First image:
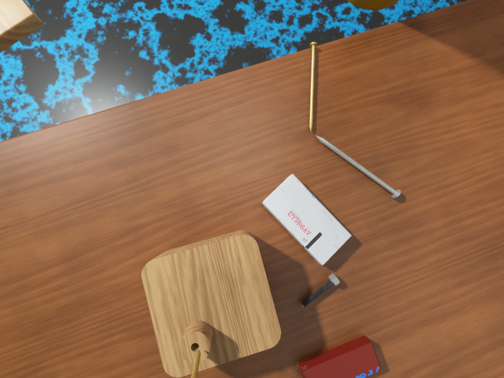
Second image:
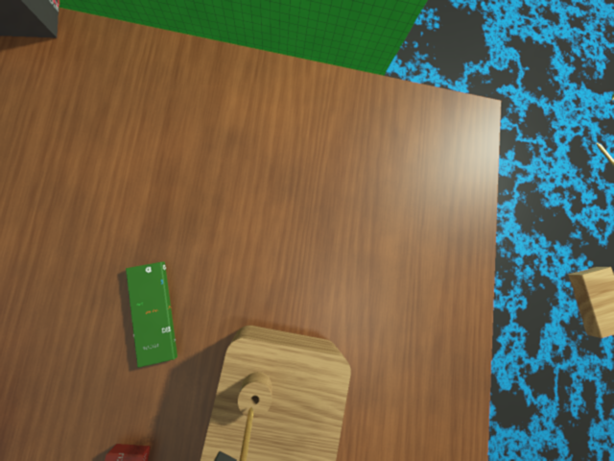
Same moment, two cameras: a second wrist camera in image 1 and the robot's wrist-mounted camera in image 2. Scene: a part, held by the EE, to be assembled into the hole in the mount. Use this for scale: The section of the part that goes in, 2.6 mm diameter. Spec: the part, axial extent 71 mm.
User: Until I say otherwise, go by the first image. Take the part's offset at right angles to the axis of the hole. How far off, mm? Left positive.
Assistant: -2.5 mm
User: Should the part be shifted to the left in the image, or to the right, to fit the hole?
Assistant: It should be shifted to the left.
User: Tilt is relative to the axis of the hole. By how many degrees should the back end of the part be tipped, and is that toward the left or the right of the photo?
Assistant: 2°, toward the left.
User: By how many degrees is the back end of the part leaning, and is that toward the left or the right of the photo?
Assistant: 2°, toward the right.
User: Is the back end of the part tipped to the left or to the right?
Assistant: right
